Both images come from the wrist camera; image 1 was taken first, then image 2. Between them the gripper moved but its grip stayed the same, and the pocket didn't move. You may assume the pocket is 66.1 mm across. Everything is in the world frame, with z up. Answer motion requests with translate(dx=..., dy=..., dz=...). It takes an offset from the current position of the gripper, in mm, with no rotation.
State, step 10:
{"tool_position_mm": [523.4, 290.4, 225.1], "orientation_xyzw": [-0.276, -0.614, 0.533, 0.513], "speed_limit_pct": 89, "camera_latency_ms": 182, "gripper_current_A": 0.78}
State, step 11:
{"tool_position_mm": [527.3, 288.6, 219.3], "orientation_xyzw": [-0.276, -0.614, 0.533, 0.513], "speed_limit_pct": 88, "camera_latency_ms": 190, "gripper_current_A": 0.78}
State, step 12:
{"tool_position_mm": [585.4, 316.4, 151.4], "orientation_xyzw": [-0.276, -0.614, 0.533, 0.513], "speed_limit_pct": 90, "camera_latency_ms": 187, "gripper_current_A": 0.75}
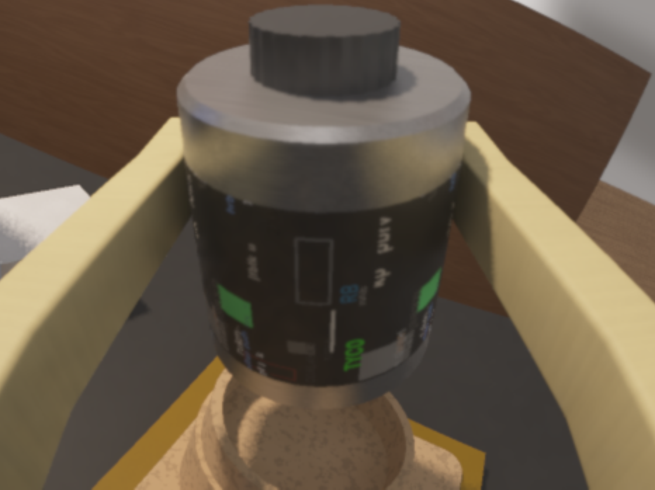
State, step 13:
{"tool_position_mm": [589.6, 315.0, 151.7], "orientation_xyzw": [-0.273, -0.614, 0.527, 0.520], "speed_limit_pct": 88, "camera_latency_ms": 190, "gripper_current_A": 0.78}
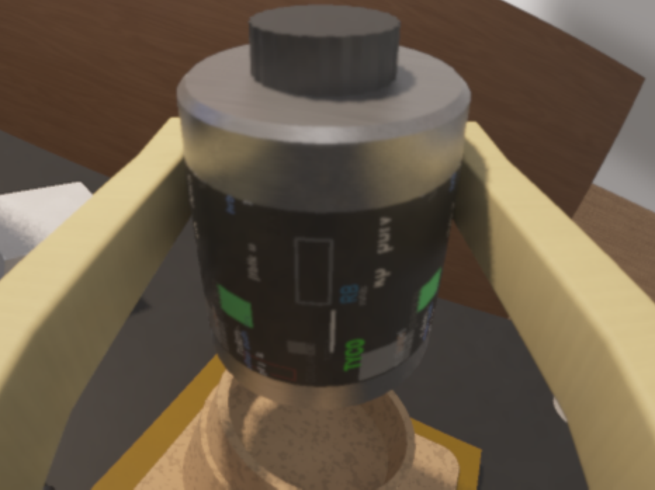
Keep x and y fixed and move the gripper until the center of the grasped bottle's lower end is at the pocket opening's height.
translate(dx=0.0, dy=0.0, dz=-36.8)

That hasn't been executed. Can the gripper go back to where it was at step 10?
translate(dx=-66.2, dy=-24.6, dz=73.4)
